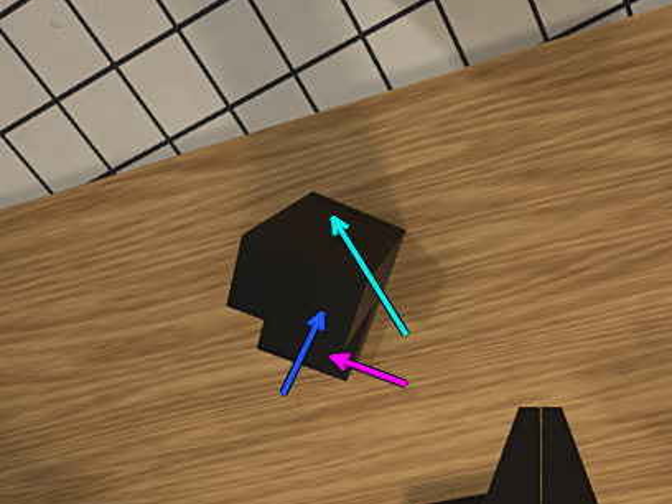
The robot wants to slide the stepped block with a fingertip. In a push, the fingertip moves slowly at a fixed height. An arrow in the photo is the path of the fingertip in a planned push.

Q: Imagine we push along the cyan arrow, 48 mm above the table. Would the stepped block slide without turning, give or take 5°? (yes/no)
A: no
